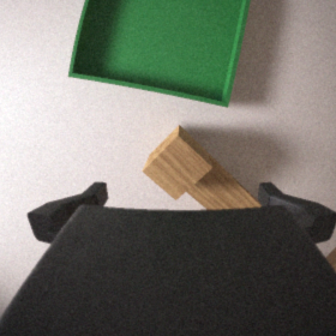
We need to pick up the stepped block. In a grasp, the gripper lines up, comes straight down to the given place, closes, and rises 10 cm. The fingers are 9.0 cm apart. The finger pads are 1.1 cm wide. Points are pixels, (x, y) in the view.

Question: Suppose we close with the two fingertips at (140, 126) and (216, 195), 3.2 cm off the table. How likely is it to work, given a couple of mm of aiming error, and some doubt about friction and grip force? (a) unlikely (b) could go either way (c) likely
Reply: c
